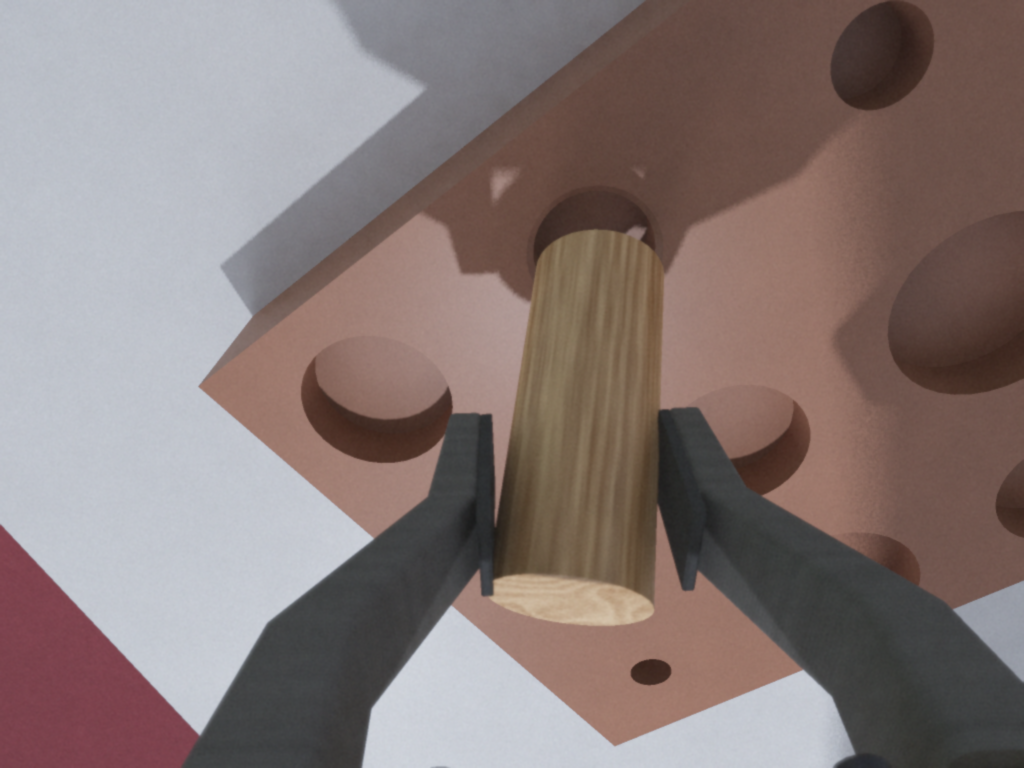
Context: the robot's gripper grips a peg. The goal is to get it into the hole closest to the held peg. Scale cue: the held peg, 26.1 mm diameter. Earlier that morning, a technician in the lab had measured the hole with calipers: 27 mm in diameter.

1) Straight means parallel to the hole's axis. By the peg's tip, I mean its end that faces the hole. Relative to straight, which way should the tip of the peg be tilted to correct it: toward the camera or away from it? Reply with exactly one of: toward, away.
away
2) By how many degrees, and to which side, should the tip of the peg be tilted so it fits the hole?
13° to the left
